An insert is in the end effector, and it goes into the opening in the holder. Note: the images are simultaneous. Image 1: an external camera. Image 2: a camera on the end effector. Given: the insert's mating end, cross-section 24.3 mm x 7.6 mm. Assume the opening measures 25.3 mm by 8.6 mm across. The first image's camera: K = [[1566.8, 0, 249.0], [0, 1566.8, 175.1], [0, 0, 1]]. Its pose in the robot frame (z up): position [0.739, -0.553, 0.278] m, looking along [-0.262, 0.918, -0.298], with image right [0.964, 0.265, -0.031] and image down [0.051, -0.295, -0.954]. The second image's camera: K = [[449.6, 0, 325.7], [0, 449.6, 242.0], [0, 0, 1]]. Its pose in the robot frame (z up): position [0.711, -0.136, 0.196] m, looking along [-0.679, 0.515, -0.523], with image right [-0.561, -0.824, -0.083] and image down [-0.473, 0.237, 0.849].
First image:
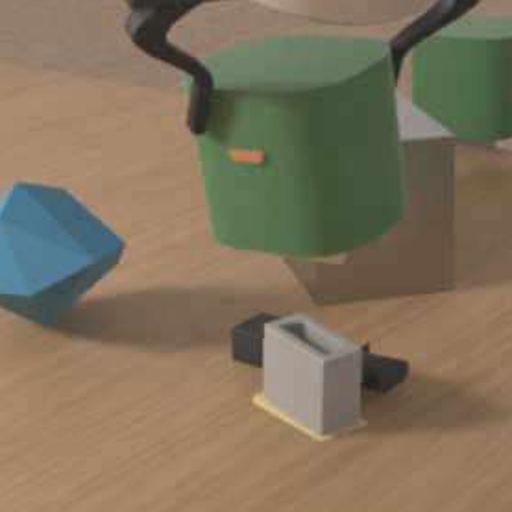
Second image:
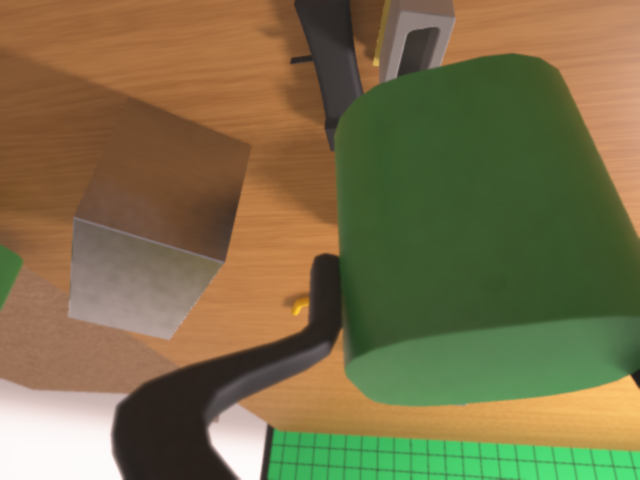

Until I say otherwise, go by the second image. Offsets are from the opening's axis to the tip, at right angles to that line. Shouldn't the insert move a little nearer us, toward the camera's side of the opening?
No
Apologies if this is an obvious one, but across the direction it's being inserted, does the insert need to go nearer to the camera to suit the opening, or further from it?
further
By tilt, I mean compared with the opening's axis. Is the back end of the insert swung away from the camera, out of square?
Yes
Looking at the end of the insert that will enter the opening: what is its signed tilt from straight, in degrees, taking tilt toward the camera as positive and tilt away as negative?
8°
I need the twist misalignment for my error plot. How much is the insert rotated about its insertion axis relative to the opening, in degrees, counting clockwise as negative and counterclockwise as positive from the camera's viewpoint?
20°
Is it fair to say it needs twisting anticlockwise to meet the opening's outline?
No
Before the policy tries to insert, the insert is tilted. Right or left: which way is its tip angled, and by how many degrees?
Left, 5 degrees
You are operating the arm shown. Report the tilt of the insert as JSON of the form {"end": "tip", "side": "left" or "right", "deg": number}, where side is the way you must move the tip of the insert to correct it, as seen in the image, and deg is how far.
{"end": "tip", "side": "right", "deg": 5}
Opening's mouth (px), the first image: (312, 336)
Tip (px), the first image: (314, 255)
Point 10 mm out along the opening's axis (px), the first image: (313, 308)
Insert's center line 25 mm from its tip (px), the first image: (303, 181)
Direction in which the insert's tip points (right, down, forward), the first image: [0.15, 0.93, 0.35]
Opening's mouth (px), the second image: (413, 66)
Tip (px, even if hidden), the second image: (438, 122)
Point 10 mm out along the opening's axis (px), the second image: (415, 86)
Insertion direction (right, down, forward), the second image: [0.08, -0.81, 0.58]
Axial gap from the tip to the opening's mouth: 31.0 mm
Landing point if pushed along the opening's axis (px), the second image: (431, 53)
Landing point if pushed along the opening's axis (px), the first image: (312, 345)
